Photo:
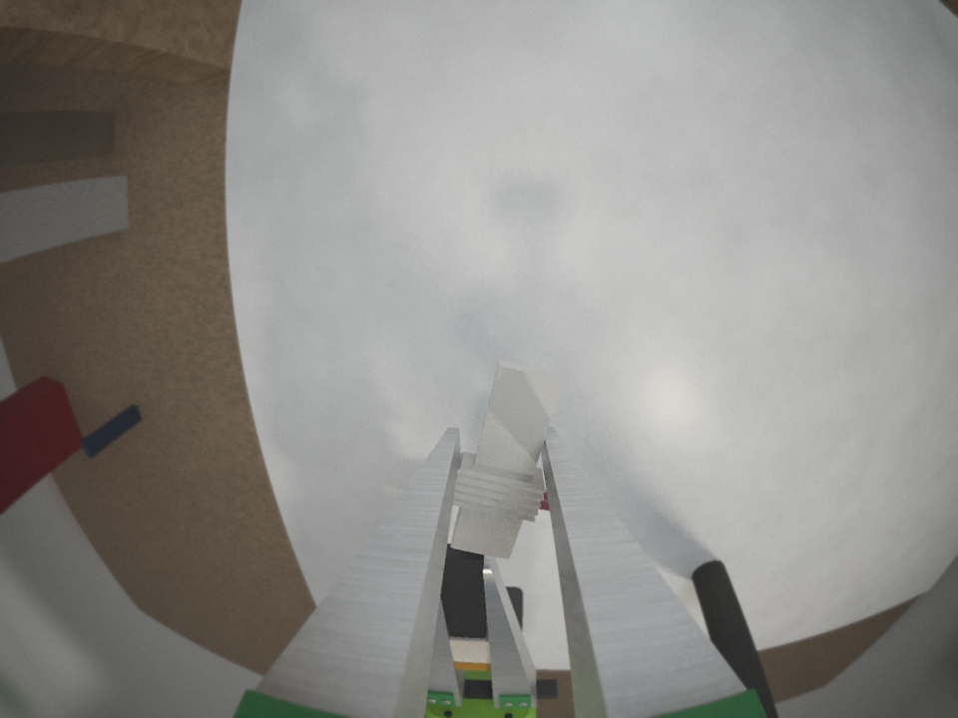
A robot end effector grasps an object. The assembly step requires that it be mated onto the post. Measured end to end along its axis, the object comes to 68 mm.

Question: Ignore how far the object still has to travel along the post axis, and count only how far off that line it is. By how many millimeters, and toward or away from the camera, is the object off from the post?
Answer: 2 mm toward the camera.
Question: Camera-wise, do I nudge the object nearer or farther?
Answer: farther
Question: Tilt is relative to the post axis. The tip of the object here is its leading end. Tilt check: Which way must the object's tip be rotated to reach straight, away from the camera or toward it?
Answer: The tip must be rotated 2° away from the camera.
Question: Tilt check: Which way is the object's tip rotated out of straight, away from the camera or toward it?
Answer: The tip is rotated 2° toward the camera.
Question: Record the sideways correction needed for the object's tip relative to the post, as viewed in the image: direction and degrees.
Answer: Right, 14°
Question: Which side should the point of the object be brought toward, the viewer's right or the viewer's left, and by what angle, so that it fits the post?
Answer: The viewer's right, 14°
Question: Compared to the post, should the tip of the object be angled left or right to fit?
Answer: Right.
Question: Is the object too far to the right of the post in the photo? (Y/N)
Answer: Y
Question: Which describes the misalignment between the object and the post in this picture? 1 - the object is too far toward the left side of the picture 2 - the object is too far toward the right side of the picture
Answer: 2
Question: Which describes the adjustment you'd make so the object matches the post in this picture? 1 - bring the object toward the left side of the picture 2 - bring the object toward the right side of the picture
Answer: 1
